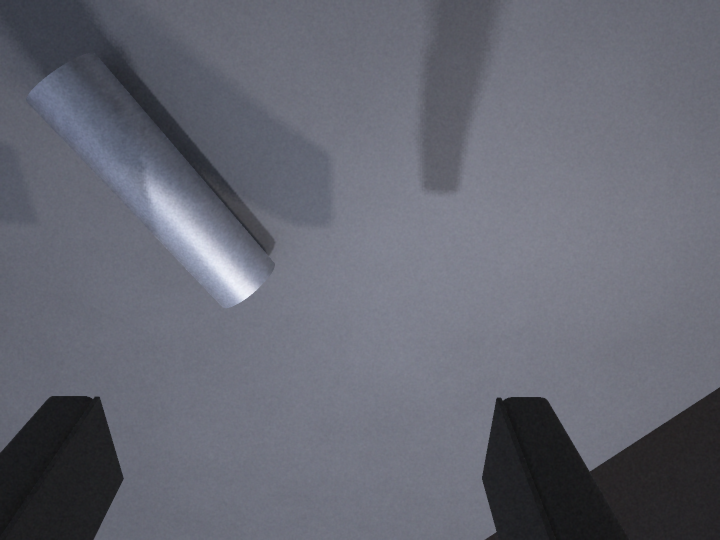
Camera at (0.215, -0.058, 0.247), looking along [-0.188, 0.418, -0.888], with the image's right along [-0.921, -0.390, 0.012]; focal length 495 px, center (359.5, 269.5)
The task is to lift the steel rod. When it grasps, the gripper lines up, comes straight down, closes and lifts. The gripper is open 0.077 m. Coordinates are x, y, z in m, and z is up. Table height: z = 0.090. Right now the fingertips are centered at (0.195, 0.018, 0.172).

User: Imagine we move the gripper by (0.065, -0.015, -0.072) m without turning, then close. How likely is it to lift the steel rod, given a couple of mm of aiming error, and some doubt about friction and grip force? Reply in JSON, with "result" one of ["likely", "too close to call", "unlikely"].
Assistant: {"result": "likely"}

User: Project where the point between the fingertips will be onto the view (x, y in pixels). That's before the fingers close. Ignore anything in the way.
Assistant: (137, 160)

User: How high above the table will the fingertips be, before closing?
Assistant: 0.010 m

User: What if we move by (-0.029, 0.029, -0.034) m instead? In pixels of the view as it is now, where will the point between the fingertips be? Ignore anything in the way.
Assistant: (371, 446)

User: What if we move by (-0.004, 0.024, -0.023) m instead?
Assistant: (294, 439)

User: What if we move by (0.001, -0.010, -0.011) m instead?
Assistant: (319, 369)
